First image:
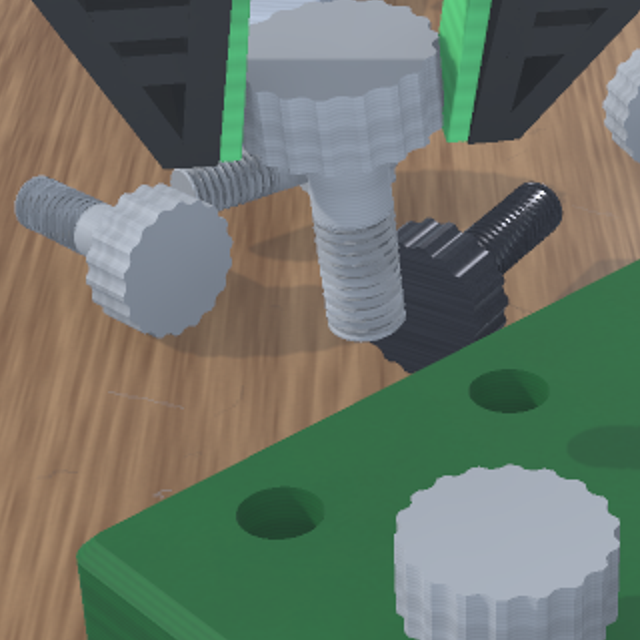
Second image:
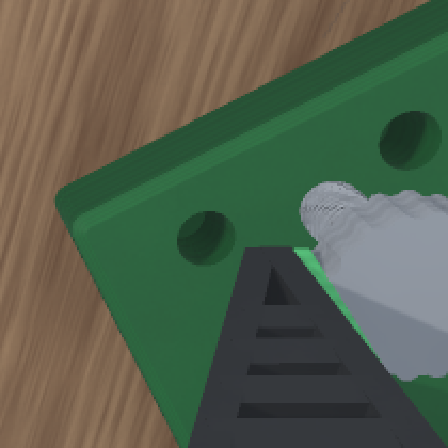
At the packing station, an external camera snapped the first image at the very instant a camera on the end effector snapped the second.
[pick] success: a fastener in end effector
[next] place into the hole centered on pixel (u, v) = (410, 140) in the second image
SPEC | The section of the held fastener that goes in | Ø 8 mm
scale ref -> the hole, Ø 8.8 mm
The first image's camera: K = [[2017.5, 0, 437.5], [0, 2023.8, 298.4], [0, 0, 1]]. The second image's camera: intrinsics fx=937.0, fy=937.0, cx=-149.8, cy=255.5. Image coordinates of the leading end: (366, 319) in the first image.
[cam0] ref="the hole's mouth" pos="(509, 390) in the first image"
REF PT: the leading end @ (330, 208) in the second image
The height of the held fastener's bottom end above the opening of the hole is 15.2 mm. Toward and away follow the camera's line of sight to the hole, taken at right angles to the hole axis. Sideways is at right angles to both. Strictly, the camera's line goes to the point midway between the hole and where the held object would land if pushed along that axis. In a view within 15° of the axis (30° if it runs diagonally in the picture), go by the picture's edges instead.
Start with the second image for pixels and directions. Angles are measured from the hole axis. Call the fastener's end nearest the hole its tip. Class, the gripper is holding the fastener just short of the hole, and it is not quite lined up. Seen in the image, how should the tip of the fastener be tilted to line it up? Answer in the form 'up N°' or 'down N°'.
down 6°
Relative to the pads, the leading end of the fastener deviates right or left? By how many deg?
Right, 8 deg
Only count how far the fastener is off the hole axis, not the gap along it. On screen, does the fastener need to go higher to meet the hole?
Yes
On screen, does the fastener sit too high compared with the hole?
No
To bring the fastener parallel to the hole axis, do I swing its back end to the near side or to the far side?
Far side
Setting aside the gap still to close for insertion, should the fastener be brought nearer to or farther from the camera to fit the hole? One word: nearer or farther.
farther
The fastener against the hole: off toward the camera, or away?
toward the camera
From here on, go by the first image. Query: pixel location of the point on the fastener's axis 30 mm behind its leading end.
(333, 51)
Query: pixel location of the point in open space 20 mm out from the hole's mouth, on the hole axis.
(509, 225)
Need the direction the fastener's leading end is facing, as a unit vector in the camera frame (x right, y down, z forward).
[0.08, 0.81, 0.58]
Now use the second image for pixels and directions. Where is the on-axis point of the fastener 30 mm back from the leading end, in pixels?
(420, 297)
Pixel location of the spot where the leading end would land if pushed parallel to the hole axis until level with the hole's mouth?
(287, 184)
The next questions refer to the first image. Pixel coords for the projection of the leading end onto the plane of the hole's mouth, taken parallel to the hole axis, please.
(371, 447)
